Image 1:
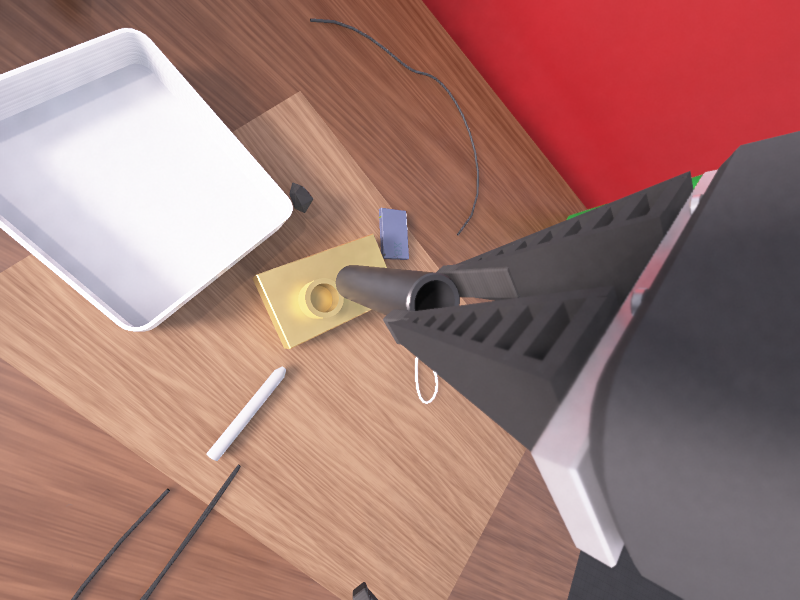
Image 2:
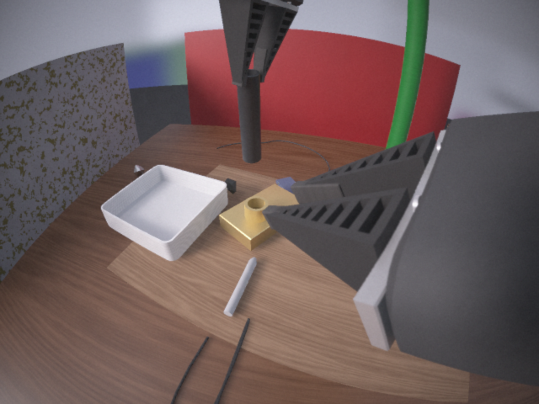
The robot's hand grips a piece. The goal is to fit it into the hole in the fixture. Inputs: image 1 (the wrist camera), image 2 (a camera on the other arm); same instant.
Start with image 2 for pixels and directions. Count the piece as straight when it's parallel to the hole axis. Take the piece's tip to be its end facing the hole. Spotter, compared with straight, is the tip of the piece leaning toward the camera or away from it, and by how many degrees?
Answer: Away from the camera, 13°
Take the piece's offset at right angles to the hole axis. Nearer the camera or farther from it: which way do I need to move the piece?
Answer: Nearer the camera.
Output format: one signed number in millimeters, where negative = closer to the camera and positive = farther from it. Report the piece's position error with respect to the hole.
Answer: 2.3
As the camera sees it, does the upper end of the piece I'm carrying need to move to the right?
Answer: Yes
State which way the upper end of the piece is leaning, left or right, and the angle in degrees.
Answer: Left, 2 degrees
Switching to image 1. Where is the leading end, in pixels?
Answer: [352, 282]
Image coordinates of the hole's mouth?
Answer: [324, 297]
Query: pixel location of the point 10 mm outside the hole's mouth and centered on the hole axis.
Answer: [329, 296]
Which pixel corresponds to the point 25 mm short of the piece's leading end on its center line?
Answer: [366, 285]
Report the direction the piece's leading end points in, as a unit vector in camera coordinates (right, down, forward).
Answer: [-0.40, -0.12, 0.91]
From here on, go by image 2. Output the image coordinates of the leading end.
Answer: [252, 157]
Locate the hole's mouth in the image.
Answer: [256, 203]
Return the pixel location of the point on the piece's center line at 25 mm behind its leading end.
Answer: [251, 139]
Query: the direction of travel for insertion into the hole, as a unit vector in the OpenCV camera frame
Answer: [-0.03, 0.79, 0.61]
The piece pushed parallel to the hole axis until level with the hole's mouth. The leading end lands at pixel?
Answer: [252, 202]
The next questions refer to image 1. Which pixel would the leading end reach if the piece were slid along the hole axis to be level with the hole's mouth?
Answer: [320, 292]
